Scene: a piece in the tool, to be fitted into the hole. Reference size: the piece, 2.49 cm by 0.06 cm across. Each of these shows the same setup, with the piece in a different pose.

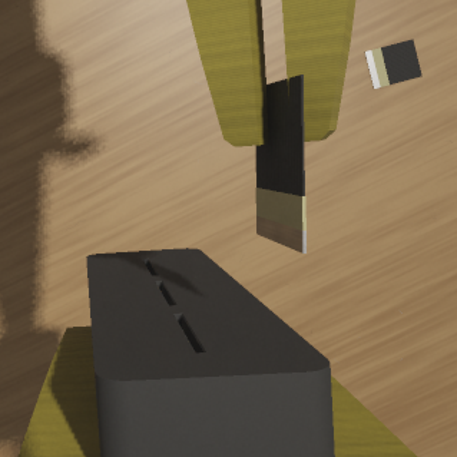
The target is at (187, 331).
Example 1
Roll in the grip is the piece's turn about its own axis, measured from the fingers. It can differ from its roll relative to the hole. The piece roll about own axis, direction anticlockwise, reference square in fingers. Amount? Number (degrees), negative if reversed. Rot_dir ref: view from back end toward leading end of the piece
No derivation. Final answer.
30.7

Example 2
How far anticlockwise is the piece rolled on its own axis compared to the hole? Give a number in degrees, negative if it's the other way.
2.7

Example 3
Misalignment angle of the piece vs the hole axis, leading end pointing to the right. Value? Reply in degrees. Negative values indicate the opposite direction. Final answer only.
-2.0

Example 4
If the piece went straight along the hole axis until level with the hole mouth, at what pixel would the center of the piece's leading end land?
(283, 324)

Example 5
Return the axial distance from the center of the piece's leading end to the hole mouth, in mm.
16.1 mm

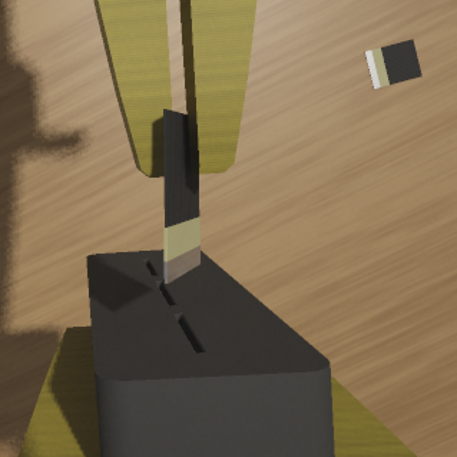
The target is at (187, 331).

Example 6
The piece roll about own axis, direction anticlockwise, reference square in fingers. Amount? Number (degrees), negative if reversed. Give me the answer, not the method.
-23.6

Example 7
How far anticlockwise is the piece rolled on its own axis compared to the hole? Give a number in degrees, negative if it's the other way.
-23.6

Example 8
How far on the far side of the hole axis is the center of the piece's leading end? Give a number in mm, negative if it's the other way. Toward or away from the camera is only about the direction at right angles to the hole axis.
0.2

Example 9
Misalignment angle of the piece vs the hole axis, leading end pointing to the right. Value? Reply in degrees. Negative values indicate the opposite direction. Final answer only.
-3.0

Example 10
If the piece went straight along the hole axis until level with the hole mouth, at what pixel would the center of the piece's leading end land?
(187, 330)

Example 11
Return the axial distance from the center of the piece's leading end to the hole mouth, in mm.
11.5 mm

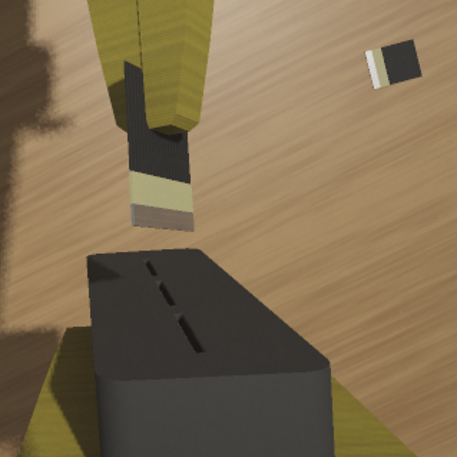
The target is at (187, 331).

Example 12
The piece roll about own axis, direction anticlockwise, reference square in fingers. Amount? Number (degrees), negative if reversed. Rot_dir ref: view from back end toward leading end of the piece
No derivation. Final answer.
0.0

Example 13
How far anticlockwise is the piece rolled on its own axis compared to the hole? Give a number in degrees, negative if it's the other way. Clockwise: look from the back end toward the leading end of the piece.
-34.4

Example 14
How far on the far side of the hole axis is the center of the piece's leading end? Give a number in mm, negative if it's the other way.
0.2

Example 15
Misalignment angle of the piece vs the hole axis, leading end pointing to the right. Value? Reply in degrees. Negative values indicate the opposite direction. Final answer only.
0.0

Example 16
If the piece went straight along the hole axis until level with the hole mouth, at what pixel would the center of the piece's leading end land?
(172, 331)

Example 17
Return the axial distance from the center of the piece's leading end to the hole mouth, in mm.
20.3 mm
